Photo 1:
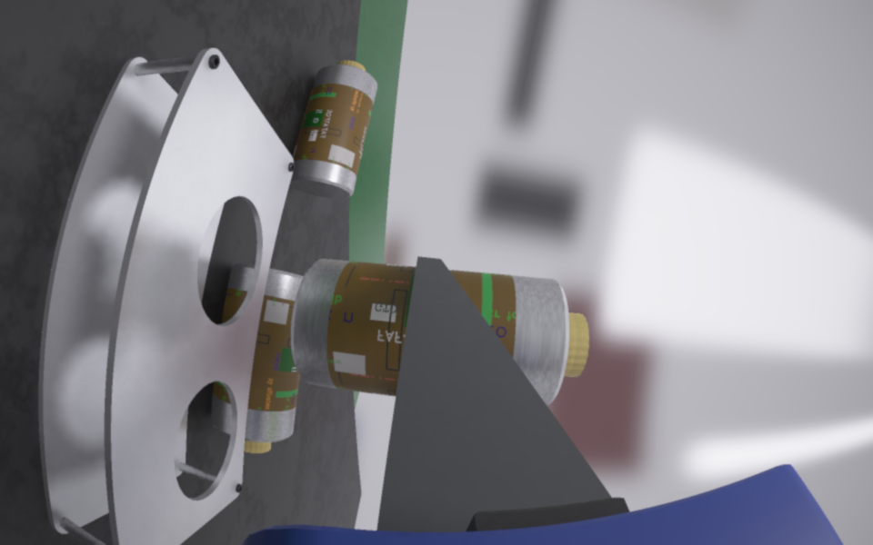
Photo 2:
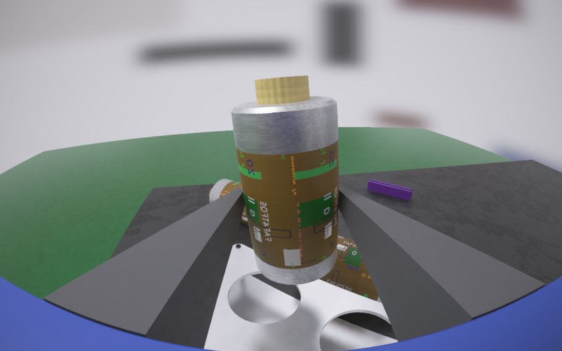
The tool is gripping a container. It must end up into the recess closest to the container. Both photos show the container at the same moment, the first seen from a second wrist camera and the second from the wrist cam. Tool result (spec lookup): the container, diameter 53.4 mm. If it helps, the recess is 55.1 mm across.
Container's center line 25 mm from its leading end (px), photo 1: x=371, y=328
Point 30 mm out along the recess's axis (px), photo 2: x=262, y=265
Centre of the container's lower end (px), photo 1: x=314, y=321
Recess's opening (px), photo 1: x=234, y=261
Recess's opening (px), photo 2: x=264, y=294
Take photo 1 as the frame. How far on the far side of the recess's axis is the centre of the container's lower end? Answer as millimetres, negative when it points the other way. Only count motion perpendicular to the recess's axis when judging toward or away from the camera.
+13.3
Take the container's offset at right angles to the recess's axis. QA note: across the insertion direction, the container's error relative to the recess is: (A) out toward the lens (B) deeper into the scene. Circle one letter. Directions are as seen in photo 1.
B
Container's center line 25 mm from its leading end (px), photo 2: x=293, y=226
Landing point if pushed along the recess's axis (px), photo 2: x=294, y=293
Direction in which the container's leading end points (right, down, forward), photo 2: [0.09, 0.92, 0.38]
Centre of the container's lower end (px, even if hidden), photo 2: x=296, y=257
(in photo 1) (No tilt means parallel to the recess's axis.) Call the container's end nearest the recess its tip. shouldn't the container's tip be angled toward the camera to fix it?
yes
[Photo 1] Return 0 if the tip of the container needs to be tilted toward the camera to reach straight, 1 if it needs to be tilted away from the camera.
0
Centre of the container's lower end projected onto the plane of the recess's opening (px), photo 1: x=240, y=305
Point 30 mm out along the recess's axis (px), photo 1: x=298, y=272
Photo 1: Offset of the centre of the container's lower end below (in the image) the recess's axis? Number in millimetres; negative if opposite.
+18.3
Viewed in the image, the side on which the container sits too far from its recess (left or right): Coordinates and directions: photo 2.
Right
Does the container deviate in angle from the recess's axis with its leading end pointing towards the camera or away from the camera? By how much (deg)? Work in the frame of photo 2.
1.3° away
